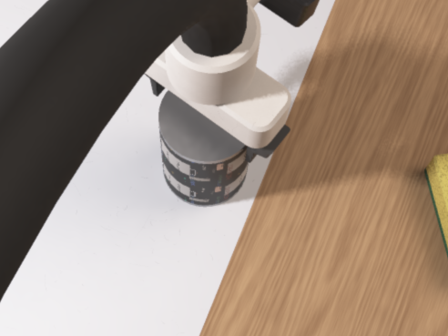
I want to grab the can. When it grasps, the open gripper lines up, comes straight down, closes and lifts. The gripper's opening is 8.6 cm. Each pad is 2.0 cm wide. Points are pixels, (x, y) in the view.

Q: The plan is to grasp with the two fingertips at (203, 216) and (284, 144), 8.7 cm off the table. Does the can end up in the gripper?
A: No.
